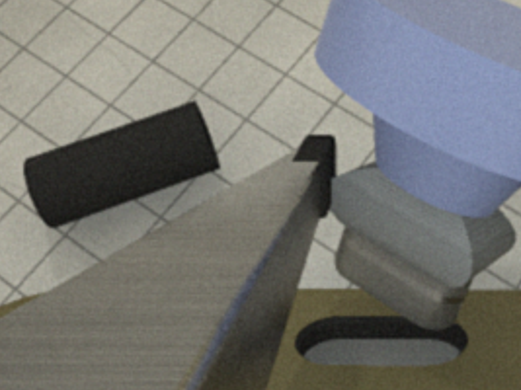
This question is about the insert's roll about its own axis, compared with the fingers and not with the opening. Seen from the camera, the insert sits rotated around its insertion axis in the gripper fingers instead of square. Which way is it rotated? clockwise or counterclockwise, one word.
clockwise
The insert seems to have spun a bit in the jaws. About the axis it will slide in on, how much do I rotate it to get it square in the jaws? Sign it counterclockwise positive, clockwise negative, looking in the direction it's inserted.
30°
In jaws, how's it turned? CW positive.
+30°
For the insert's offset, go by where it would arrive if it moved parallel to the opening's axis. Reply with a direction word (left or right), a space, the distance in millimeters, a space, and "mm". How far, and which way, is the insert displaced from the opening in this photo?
right 2 mm
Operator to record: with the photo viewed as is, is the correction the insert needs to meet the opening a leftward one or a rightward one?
Leftward
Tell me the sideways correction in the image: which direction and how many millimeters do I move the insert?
Left, 2 mm
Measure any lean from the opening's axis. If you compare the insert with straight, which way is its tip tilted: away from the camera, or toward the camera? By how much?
Away from the camera, 2 degrees
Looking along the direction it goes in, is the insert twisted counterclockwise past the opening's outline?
No.
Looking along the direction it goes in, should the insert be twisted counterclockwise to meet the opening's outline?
Yes.
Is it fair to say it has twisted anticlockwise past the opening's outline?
No
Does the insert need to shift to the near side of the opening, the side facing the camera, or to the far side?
near
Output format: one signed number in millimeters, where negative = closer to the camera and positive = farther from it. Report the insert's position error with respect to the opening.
5
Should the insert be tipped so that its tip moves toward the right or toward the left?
Its tip should move toward the right.
